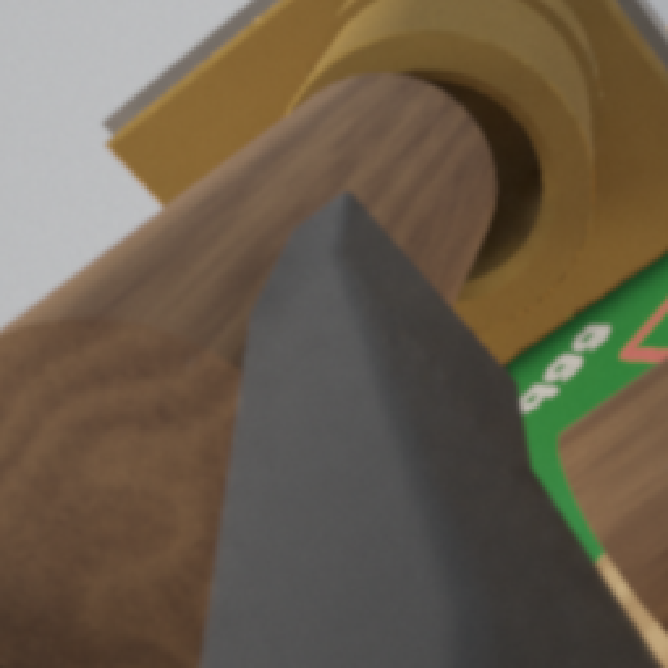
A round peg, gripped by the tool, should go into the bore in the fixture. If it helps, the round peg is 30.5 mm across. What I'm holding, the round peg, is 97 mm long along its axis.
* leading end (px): (386,183)
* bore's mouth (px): (433,190)
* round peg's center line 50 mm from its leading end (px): (291,302)
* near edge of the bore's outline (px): (466,89)
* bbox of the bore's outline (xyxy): [323, 83, 542, 291]
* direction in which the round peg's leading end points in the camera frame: [0.06, -0.30, 0.95]
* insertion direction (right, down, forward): [-0.01, -0.38, 0.92]
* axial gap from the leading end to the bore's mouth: 1.8 mm
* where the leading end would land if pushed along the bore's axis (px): (387,178)
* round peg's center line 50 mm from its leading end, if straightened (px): (327,340)
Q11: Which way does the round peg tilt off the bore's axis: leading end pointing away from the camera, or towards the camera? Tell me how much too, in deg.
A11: away, 3°
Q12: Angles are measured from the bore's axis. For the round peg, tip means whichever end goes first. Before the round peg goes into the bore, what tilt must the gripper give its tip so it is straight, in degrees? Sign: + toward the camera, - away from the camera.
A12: +3°
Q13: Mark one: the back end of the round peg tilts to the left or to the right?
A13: left
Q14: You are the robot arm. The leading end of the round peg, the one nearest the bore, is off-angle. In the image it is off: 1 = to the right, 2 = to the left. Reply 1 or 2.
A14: 1
